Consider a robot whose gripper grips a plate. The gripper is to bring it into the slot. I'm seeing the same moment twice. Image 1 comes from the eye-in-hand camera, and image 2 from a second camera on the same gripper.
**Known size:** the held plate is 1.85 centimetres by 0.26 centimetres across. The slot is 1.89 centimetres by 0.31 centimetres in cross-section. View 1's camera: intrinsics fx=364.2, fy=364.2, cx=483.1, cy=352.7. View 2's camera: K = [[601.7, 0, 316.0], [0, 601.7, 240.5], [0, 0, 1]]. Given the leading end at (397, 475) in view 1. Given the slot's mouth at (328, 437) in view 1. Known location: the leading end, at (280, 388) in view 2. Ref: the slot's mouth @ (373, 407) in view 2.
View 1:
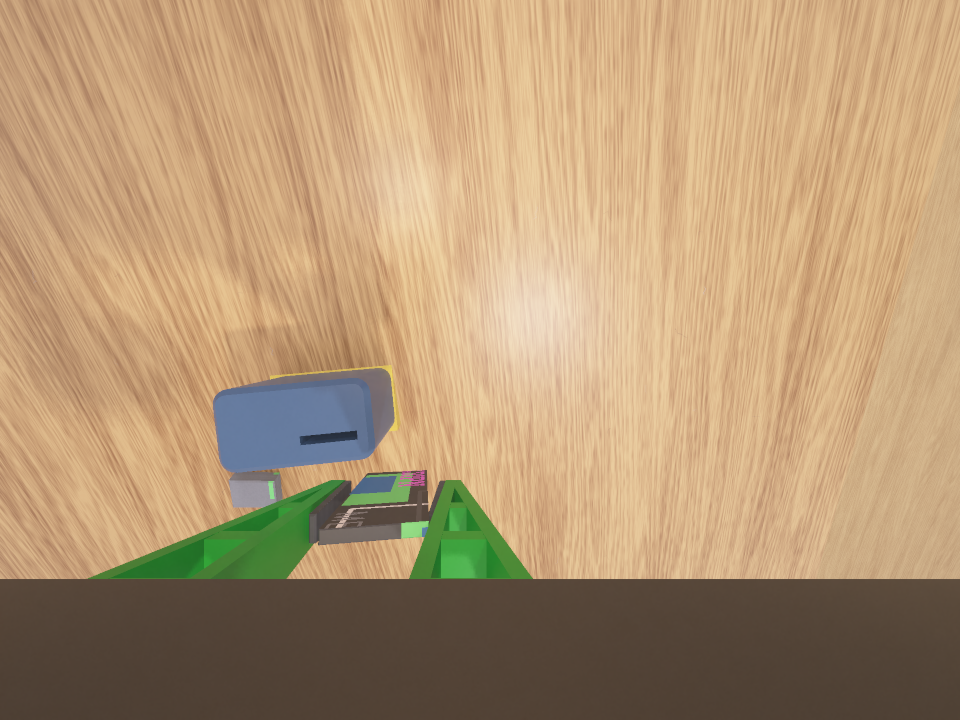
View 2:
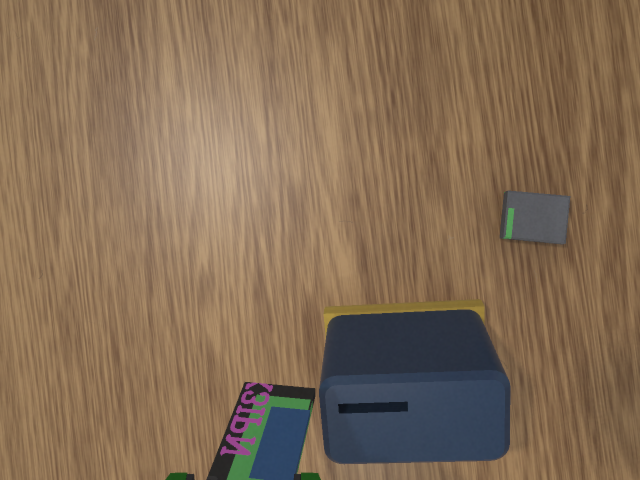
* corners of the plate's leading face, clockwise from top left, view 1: (367, 472), (426, 469), (426, 478), (367, 481)
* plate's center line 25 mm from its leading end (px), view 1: (390, 493)
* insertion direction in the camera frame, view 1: [-0.07, -0.04, 1.00]
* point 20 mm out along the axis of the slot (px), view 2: (374, 453)
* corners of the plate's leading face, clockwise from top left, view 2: (244, 381), (315, 387), (315, 395), (245, 388)
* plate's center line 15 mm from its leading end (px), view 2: (266, 431)
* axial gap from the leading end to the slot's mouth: 8.9 mm
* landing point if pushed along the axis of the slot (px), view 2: (284, 371)
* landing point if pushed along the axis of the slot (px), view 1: (401, 465)
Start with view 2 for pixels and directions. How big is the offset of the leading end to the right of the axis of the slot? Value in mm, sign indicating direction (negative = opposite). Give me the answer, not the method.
-25.0
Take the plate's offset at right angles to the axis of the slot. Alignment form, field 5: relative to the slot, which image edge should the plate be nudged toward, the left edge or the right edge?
Right edge
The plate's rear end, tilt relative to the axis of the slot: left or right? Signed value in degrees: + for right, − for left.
-4
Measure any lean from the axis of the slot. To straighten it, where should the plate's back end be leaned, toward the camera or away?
It should be leaned toward the camera.
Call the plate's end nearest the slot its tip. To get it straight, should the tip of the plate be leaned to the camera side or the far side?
Lean it 11° to the far side.
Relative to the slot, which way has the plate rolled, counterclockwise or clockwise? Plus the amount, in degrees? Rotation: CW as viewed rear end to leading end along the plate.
5° clockwise
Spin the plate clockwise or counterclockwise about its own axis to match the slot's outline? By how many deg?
5° counterclockwise
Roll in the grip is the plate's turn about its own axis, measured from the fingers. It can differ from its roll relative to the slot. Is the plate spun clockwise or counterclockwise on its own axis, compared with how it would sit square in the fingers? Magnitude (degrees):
1° counterclockwise
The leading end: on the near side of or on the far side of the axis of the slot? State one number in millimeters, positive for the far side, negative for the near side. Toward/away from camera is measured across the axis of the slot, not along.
-8.1
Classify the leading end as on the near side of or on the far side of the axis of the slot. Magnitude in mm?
8.1 mm to the near side
